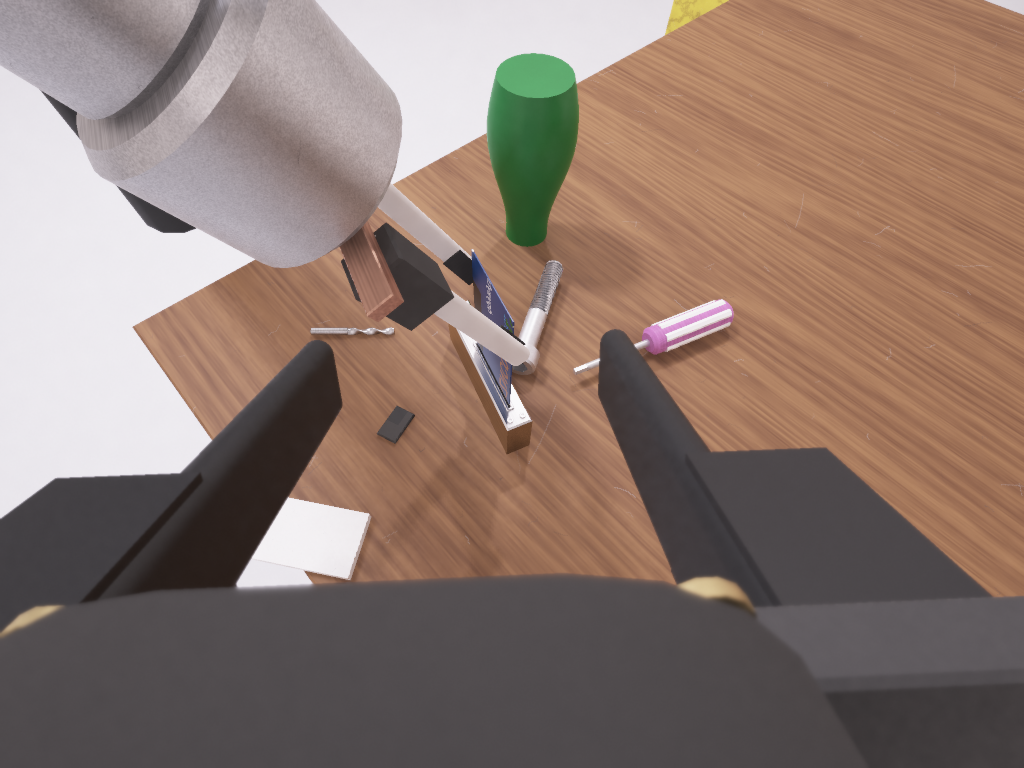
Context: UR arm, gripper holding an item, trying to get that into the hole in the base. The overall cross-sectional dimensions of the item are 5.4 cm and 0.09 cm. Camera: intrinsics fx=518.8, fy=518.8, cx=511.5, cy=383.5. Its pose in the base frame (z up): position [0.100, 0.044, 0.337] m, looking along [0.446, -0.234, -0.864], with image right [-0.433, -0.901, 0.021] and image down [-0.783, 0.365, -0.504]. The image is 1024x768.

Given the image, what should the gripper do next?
It's lined up and straight, so push it straight in.

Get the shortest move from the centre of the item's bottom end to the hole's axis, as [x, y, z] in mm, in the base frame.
[0.0, 0.0, 0.0]

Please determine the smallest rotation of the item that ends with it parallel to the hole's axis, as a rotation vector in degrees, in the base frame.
[0, 0, 0]
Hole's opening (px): [492, 373]
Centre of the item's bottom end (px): [492, 371]
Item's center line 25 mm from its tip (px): [492, 349]
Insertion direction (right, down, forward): [-0.02, 0.50, 0.86]
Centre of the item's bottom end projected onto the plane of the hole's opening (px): [492, 373]
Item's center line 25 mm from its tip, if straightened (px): [492, 350]
